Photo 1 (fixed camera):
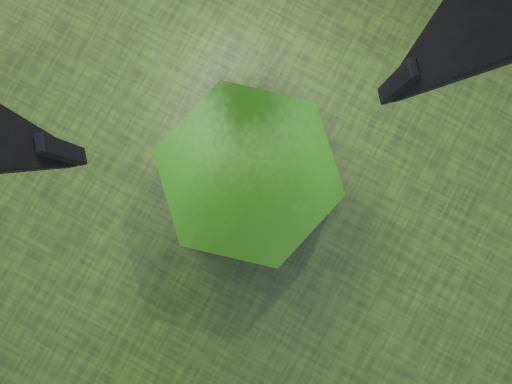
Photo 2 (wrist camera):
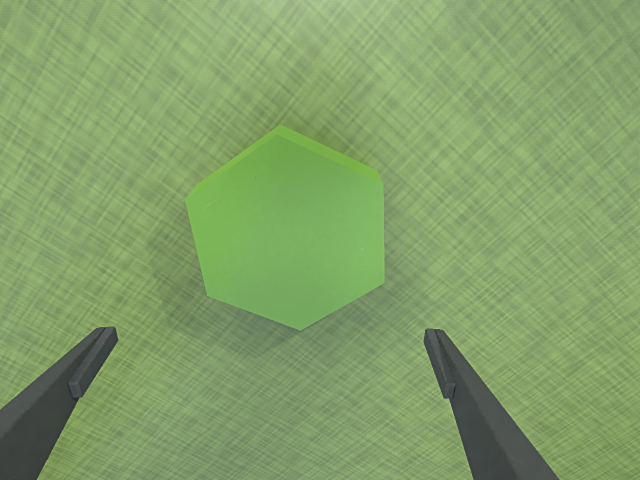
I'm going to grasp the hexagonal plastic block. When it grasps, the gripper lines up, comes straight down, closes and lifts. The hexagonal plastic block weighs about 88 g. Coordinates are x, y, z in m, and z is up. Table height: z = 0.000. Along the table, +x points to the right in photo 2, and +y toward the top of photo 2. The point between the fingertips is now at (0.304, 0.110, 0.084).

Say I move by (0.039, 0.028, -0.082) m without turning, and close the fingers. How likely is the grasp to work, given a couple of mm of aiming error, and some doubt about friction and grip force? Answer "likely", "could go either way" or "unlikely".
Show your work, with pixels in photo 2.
Open fingertips: (281, 148) and (477, 151)
Their height above the table: 0.002 m
Way in: a finger hits the hexagonal plastic block at (277, 164).
Answer: unlikely
